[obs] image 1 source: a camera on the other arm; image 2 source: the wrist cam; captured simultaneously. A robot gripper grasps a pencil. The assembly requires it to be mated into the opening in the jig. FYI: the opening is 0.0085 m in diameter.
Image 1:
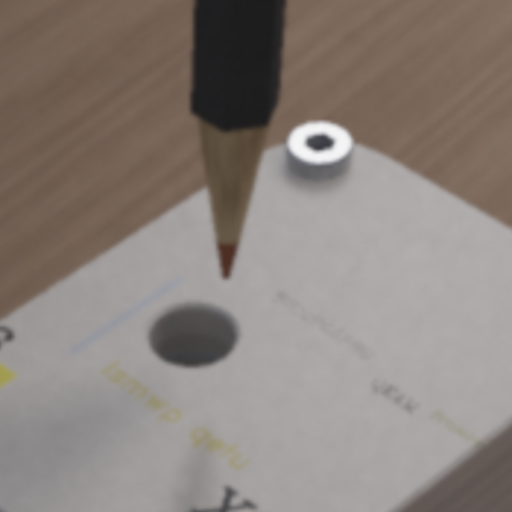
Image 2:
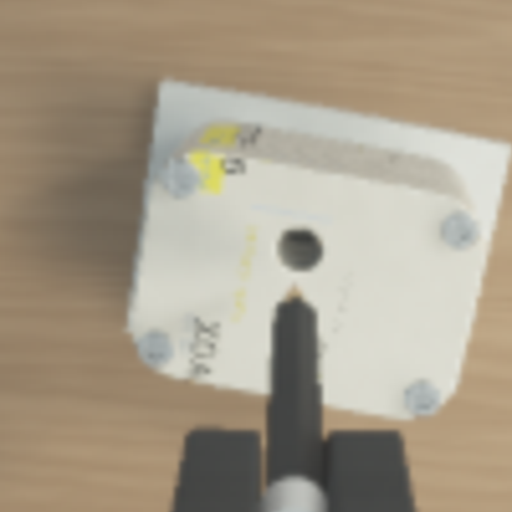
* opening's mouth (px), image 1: (192, 334)
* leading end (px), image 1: (225, 276)
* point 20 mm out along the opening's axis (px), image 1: (191, 162)
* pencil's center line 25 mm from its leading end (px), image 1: (238, 32)
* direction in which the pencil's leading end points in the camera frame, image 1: [0.00, 0.67, 0.75]
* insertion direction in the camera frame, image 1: [0.04, 0.63, 0.77]
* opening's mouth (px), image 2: (299, 250)
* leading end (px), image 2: (294, 285)
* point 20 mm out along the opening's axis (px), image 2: (292, 281)
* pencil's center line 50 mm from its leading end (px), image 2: (294, 392)
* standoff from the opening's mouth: 9.2 mm
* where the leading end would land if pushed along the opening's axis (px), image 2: (297, 271)
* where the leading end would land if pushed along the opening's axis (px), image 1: (225, 352)
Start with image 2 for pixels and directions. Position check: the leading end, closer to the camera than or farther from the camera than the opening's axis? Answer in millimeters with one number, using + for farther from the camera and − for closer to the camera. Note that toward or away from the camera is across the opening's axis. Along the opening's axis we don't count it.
+4.0
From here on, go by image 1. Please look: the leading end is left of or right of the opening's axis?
right
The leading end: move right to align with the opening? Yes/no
no
